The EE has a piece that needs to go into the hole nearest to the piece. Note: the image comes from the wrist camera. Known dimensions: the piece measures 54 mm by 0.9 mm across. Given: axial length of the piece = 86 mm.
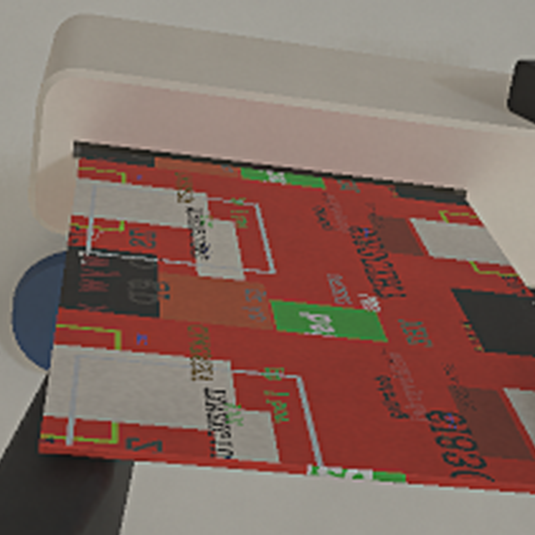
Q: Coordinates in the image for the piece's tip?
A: [276, 175]

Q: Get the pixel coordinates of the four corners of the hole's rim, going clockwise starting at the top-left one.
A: [73, 140], [467, 189], [464, 206], [71, 157]

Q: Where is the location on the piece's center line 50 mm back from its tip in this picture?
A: [318, 311]

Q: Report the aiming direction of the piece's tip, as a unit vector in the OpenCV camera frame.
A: [-0.14, -0.37, 0.92]

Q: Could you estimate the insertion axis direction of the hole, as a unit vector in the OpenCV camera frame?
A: [-0.14, -0.37, 0.92]

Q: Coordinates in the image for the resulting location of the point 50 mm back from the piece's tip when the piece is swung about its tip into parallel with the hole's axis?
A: [318, 311]

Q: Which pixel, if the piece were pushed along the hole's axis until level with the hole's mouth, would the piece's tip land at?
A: [276, 174]

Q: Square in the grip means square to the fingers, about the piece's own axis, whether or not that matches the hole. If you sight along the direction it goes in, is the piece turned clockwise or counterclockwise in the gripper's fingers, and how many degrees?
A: Clockwise, 9 degrees

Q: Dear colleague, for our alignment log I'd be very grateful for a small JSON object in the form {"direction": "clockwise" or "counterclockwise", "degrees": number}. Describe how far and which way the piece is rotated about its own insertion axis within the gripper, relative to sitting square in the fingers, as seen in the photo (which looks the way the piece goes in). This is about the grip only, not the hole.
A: {"direction": "clockwise", "degrees": 9}

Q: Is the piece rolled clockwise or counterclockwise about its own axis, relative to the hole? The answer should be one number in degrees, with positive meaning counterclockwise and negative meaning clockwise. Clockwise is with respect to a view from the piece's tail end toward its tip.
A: 0

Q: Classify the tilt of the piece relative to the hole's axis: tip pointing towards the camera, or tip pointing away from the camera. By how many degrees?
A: 0 degrees

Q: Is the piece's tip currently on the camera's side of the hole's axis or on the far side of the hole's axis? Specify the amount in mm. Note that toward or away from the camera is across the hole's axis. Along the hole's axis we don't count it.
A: Far side, 0.1 mm

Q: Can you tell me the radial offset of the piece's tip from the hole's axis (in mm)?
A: 0.3 mm
